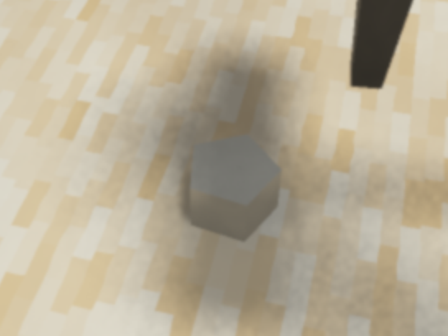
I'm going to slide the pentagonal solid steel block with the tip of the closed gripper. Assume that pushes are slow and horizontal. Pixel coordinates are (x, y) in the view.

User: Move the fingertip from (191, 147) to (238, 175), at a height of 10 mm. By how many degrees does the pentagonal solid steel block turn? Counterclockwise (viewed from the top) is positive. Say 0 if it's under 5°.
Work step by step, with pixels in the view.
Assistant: In the view, it goes mostly right.
The center of mass is at (231, 186). Projected to the push's height, it's at (230, 191).
The push's line passes above the center of mass.
Pushing right, above the center of mass, turns it clockwise.
Answer: -23
